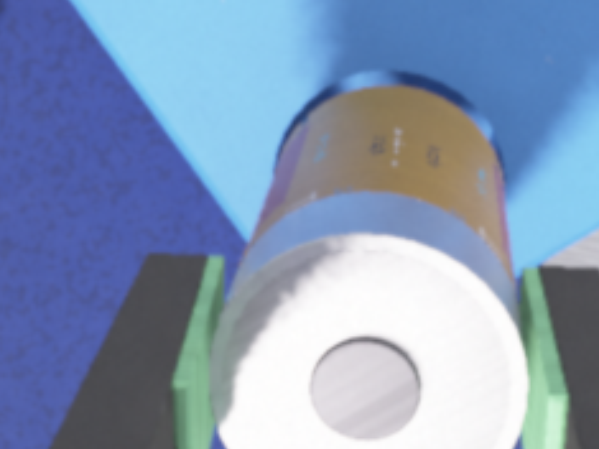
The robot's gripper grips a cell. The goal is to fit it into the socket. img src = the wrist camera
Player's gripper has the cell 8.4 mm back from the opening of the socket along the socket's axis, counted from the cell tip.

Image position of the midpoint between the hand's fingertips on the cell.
(370, 321)

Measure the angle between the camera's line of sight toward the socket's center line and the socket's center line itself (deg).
20°

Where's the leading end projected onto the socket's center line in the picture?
(388, 202)

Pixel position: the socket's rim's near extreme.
(390, 70)

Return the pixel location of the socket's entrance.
(388, 182)

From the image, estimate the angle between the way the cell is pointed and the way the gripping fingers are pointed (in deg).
4°

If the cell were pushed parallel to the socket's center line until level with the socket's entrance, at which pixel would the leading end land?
(388, 176)

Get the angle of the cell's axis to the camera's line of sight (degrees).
19°

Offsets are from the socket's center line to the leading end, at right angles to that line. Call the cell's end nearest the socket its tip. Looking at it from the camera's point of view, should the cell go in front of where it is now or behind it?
behind

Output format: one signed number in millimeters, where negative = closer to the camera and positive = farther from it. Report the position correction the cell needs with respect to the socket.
1.1

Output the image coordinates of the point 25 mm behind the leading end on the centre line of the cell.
(380, 258)

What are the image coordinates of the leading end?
(388, 195)

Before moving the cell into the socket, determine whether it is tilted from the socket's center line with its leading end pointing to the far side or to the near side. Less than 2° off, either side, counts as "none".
none

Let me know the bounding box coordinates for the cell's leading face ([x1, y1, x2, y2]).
[274, 84, 503, 301]
